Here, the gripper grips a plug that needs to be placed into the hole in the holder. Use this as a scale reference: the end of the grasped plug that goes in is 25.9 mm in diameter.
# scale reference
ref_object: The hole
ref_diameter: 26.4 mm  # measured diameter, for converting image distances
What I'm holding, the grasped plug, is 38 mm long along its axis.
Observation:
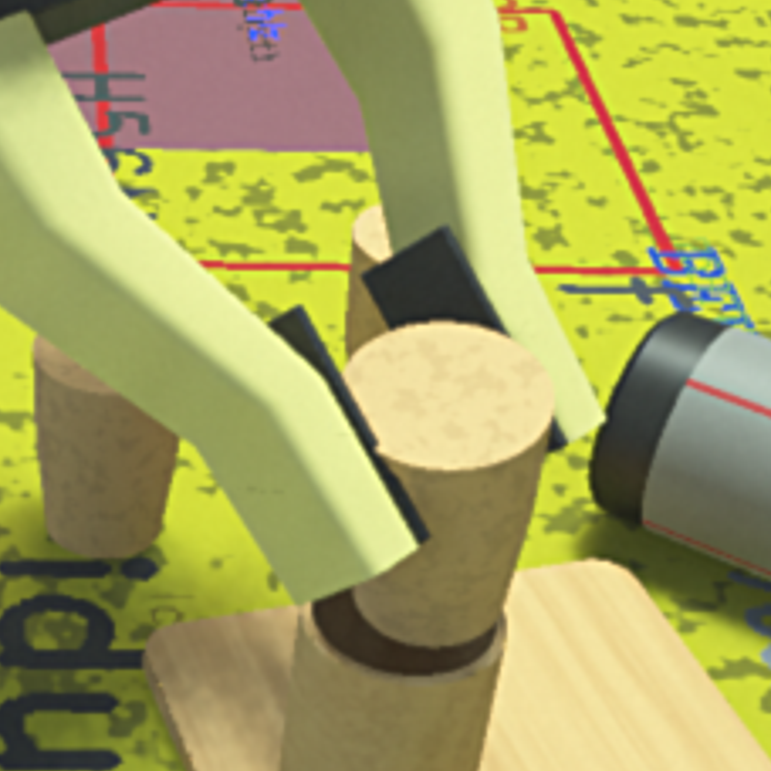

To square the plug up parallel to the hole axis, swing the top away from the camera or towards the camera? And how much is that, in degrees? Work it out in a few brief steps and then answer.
Leading end at [429, 588]
30 mm back along its center line: [442, 437]
If it were straight, that would be at [460, 415]
The difference has a component of 21.4 px towards the camera
At about 4.28 px/mm, that's 21.4 / 4.28 = 5.0 mm
Its top leans asin(5.0 / 30) = 10° that way, so its leading end points away from the camera
Answer: 10 degrees away
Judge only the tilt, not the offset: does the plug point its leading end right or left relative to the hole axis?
right
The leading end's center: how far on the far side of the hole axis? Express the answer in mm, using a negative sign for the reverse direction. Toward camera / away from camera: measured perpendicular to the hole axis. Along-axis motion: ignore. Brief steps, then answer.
Leading end at [429, 588], hole at [403, 613]
Gap along the axis ≈ 2.1 mm
Pushed straight in, it lands at [427, 600]
Its miss has a component of 17.4 px away from the camera
Scale that way ≈ 4.46 px/mm
Offset = 17.4 / 4.46 = 3.9 mm
Answer: 3.9
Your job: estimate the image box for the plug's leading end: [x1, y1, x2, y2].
[353, 533, 506, 646]
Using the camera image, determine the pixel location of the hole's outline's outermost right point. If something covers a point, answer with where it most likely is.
[497, 629]
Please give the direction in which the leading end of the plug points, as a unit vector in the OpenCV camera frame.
[0.07, 0.67, 0.74]
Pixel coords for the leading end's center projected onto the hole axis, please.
[405, 602]
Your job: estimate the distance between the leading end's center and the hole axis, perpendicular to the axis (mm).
4.9
